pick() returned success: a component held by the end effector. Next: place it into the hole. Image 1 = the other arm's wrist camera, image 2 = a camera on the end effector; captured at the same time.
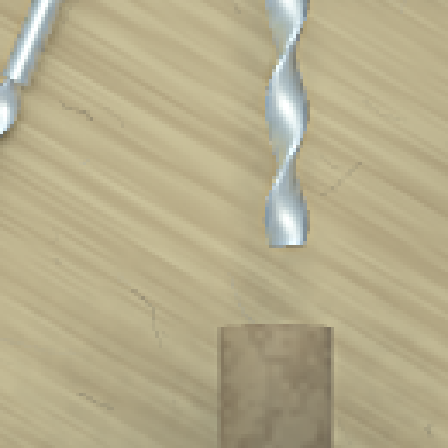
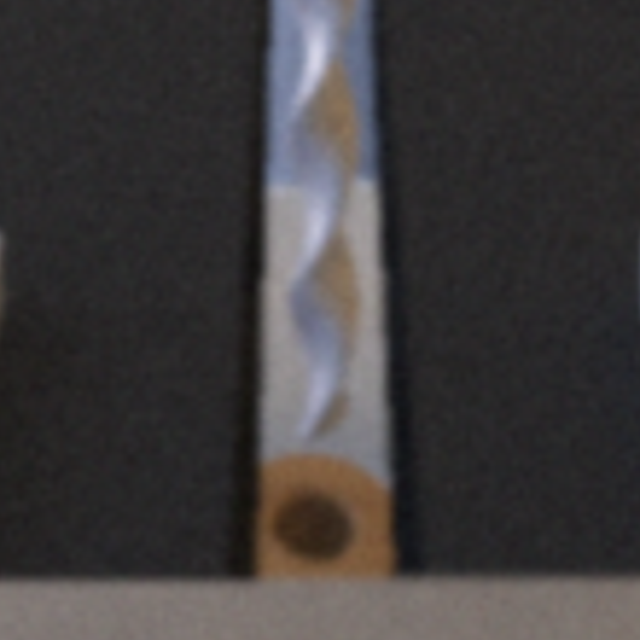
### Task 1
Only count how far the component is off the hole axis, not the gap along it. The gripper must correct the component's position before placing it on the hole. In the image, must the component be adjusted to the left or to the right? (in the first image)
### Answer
To the left

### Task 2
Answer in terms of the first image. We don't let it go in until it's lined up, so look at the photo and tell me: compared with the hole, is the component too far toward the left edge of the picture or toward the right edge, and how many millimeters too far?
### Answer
Toward the right edge, 1.3 mm

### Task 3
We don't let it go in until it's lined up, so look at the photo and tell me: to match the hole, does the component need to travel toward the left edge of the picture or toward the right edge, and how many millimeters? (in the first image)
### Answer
Toward the left edge, 1.3 mm

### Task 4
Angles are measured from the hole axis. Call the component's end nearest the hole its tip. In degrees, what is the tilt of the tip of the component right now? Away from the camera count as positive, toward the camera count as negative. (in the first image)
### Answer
+5°
